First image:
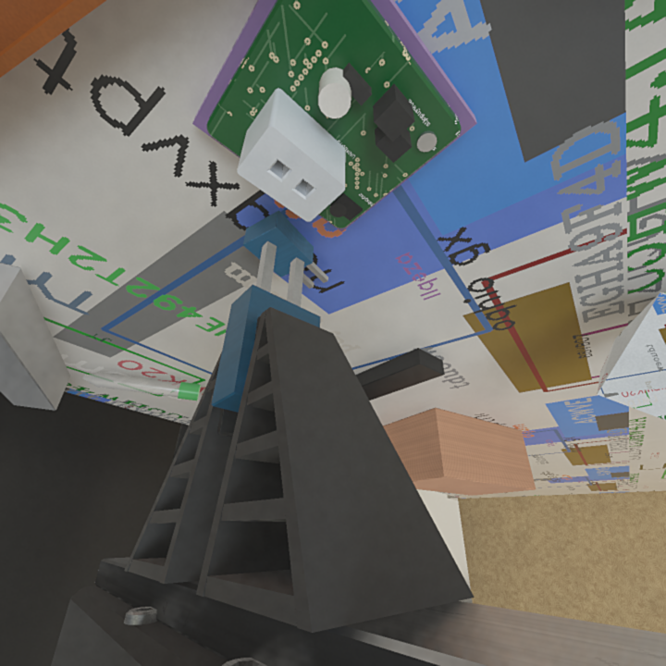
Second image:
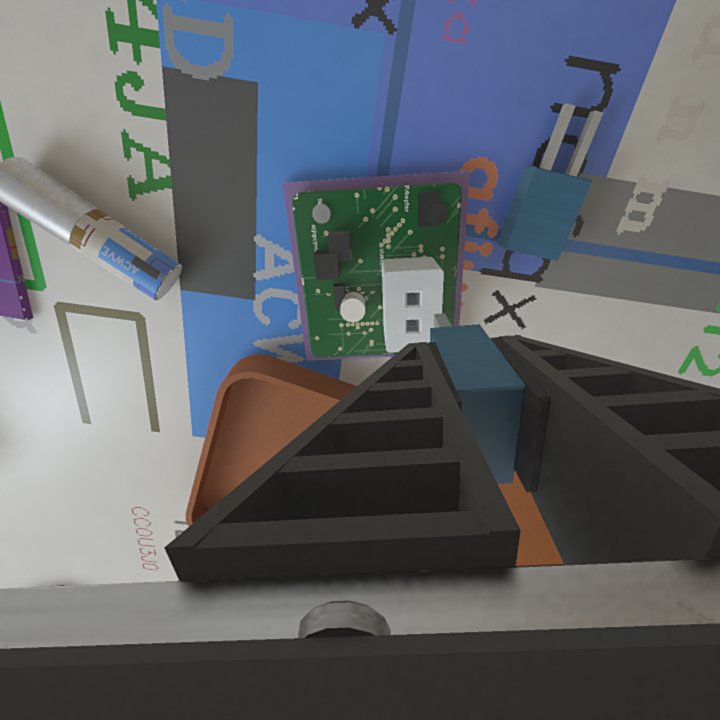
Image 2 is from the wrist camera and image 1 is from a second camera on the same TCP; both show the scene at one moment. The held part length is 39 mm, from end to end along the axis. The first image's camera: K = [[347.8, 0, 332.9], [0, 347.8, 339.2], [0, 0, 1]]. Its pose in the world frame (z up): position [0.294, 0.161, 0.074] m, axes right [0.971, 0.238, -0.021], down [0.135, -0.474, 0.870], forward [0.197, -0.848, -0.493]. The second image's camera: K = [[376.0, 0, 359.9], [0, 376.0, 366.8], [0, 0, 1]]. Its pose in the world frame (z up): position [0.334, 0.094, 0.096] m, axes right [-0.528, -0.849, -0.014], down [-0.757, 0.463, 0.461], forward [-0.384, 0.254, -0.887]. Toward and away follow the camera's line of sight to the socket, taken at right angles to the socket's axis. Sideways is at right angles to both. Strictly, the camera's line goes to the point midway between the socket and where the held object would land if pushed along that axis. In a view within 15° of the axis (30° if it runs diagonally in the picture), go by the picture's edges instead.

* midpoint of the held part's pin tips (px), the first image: (283, 254)
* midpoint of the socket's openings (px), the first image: (292, 180)
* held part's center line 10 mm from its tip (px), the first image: (279, 287)
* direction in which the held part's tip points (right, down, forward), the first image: [0.02, -0.87, 0.49]
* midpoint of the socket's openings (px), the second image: (413, 313)
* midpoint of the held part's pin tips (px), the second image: (439, 334)
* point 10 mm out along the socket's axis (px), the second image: (417, 325)
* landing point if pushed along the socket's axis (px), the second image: (425, 304)
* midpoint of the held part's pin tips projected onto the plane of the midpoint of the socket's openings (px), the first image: (291, 193)
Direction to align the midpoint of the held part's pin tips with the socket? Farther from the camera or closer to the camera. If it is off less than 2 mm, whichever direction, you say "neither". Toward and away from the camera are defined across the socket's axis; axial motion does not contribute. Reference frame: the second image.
neither
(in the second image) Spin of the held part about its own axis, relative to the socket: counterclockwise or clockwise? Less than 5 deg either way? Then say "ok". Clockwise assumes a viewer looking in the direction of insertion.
ok
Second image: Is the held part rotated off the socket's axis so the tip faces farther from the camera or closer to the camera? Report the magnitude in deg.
0 deg
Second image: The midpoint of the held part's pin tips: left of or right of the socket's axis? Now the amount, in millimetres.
4 mm right
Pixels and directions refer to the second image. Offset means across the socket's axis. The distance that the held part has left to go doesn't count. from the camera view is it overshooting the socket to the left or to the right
to the right
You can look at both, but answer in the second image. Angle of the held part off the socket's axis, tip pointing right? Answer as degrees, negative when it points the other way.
0
